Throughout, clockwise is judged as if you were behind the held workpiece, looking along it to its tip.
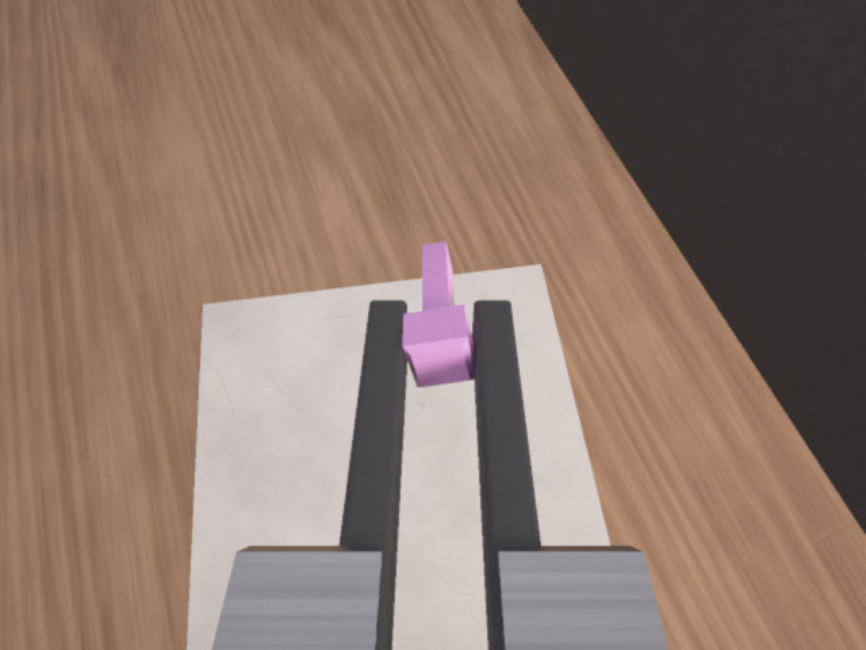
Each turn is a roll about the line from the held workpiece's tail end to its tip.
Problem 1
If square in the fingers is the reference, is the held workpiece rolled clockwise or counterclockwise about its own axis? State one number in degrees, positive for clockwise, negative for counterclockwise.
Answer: -11
